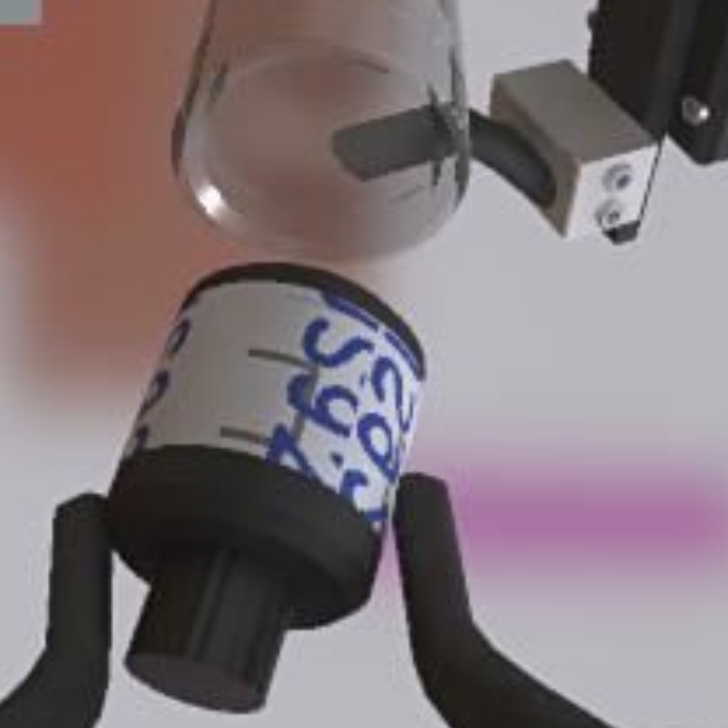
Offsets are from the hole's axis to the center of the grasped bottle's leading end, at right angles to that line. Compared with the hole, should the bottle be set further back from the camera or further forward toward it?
Further forward
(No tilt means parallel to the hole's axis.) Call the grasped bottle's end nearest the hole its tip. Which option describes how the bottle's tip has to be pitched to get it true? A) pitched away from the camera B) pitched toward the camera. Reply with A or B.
A
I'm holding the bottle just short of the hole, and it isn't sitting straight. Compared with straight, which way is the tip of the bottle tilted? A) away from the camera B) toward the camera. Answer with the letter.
B
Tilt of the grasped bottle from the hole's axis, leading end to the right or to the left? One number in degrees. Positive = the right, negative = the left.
9.3
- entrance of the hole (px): (319, 165)
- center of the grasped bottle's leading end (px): (305, 335)
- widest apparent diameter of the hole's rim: 244 px
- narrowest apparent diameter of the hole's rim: 184 px
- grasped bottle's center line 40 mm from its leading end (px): (202, 656)
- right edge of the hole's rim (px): (441, 179)
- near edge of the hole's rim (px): (328, 66)
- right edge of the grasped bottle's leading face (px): (410, 362)
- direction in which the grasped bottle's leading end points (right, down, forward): [0.30, -0.87, 0.39]
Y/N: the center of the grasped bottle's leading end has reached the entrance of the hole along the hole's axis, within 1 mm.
no
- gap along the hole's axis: 22 mm
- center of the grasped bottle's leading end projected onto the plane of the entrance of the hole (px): (318, 209)
